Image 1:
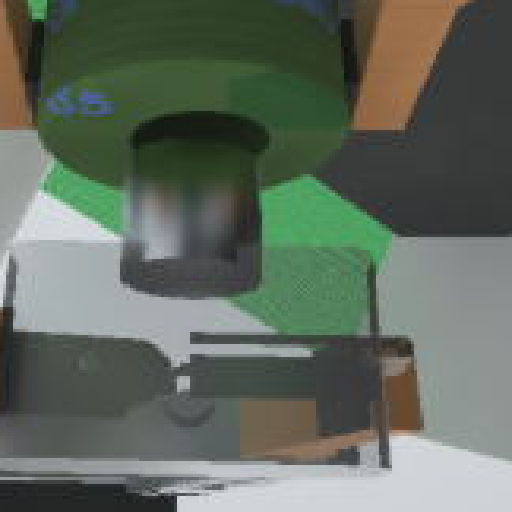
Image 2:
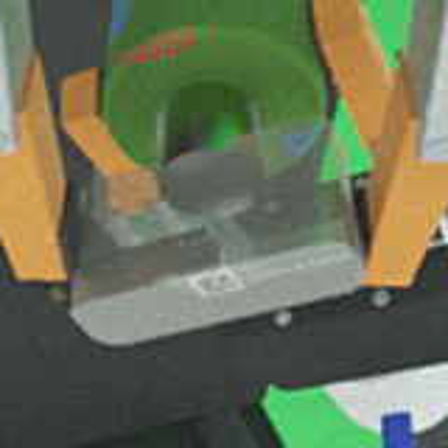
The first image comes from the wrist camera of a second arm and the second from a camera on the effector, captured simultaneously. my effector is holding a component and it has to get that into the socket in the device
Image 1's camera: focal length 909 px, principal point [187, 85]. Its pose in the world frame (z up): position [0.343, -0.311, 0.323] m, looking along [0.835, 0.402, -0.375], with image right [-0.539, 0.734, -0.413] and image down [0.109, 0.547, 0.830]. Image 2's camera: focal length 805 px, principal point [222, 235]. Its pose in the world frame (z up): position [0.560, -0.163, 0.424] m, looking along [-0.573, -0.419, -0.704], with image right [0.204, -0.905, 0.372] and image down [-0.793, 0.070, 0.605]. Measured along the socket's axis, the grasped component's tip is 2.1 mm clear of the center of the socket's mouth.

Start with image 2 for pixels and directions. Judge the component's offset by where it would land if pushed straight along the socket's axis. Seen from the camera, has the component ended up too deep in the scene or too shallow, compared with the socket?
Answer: Too shallow
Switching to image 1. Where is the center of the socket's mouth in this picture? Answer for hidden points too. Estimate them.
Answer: [200, 141]
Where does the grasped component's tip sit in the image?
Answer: [193, 163]
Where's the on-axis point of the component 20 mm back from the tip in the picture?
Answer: [191, 276]
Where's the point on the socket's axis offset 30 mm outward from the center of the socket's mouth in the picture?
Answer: [201, 320]
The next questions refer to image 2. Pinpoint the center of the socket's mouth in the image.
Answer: [211, 124]
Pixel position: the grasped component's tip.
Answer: [208, 117]
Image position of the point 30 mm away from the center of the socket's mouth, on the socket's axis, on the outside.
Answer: [211, 225]
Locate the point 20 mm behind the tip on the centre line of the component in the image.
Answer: [211, 184]
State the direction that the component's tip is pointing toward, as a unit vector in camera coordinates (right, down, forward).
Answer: [-0.04, -0.81, 0.59]
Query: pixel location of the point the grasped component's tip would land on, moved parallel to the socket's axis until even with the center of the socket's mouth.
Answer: [208, 110]
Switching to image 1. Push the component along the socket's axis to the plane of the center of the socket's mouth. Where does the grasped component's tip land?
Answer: [193, 152]
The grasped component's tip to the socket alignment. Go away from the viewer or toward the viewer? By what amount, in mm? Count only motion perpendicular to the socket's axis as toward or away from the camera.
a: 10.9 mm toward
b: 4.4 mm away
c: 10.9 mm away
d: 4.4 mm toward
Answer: d
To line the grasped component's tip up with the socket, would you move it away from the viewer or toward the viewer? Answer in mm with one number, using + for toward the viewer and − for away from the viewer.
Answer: 4.4
